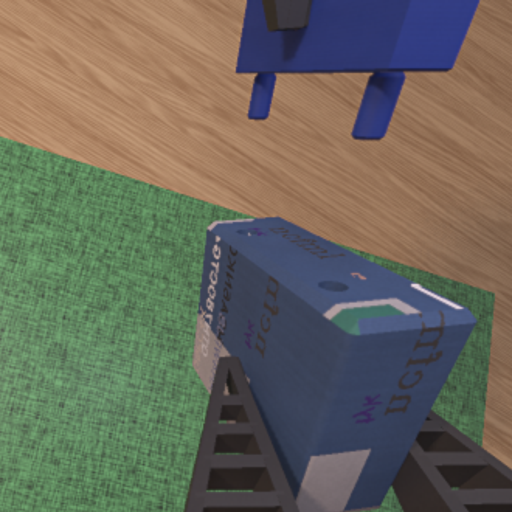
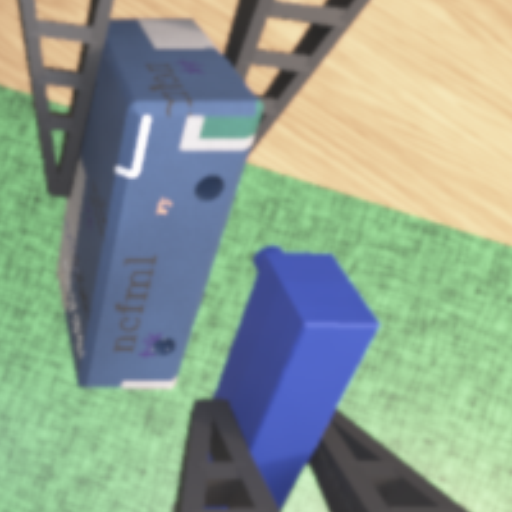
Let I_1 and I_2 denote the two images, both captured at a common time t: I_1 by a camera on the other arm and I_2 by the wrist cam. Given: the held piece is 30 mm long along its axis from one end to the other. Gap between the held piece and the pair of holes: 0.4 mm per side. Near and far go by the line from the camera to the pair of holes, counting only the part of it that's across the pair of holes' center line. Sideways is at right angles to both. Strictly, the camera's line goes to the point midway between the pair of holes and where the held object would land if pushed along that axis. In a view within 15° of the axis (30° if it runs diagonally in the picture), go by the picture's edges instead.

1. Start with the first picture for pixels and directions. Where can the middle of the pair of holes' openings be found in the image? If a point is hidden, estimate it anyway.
[282, 254]
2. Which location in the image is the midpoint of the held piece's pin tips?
[301, 127]
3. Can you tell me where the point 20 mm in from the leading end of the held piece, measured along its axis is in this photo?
[331, 8]
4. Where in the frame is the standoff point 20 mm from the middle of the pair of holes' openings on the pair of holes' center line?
[300, 171]
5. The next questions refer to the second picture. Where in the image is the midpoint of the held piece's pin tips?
[233, 350]
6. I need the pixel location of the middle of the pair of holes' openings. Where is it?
[184, 275]
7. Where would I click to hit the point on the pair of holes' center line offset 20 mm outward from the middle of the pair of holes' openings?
[206, 327]
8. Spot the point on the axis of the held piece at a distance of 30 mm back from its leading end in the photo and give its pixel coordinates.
[276, 458]
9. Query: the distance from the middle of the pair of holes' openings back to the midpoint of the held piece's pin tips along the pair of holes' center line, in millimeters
29.2 mm
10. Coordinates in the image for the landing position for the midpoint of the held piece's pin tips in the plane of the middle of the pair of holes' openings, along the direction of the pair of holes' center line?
[197, 271]
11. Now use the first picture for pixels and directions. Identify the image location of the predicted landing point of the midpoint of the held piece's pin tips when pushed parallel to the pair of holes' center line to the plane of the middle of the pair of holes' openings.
[274, 257]
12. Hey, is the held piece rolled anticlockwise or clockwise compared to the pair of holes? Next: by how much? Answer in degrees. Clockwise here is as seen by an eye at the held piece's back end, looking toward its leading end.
0°
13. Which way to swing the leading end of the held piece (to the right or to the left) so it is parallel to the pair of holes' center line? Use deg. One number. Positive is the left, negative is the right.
-3
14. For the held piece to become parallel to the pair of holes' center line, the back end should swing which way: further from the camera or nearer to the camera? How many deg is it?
0°
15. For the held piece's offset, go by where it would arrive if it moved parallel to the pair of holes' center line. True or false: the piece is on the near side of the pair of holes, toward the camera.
True
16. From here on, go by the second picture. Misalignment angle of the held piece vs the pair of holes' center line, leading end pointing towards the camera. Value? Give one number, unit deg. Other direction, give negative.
-3
